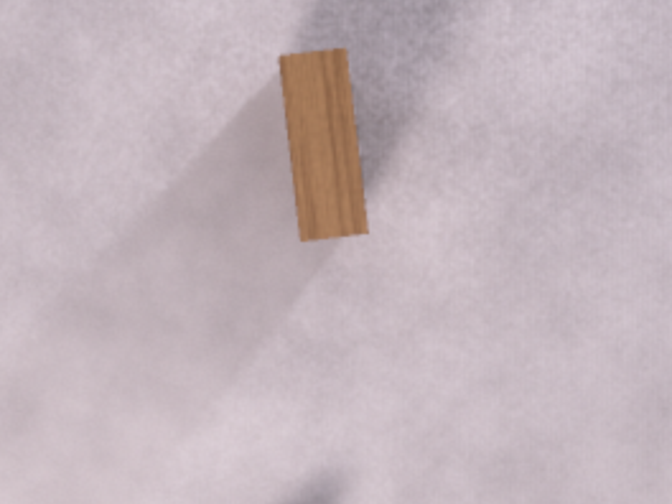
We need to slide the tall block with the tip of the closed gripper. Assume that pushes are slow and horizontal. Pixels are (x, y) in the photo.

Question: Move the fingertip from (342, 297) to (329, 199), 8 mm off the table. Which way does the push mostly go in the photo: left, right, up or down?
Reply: up

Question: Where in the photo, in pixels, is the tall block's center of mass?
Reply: (322, 141)

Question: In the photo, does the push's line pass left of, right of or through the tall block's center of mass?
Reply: Through it

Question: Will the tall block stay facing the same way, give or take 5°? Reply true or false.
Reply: true
